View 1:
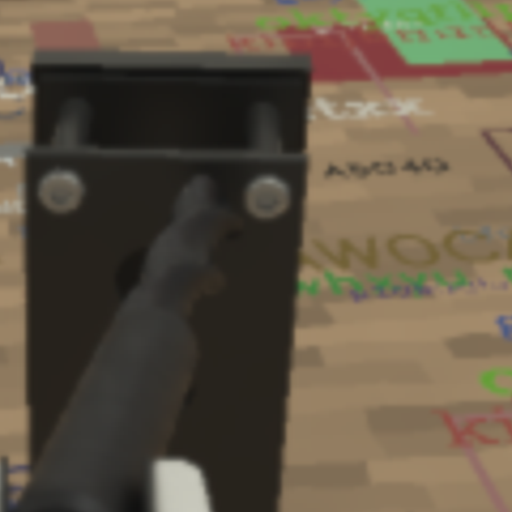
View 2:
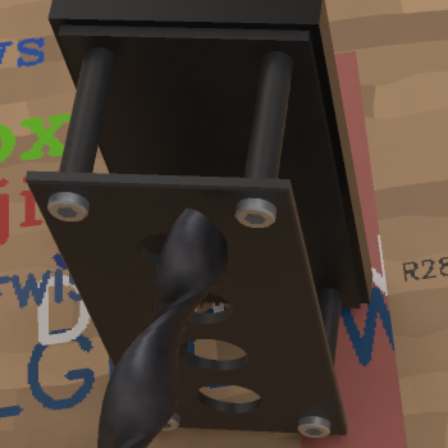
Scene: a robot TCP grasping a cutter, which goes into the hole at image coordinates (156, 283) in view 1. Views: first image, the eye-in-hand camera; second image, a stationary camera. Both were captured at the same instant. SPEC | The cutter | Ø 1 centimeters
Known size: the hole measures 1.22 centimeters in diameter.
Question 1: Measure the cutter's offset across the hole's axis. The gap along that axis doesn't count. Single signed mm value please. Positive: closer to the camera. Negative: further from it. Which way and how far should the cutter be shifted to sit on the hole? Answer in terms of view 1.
-14

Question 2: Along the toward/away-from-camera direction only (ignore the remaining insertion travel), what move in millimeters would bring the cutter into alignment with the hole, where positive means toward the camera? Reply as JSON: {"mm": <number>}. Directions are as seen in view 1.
{"mm": -14}

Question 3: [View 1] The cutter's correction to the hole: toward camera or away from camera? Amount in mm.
Away from camera, 14 mm.

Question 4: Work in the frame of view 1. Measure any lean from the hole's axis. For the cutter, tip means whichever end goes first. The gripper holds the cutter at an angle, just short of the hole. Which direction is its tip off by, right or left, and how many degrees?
Right, 6.5 degrees

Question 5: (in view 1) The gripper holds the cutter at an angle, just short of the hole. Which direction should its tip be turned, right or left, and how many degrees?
Left, 6.5 degrees

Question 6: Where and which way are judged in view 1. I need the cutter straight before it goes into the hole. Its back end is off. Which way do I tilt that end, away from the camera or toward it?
Away from the camera.

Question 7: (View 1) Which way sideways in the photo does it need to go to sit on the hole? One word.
left
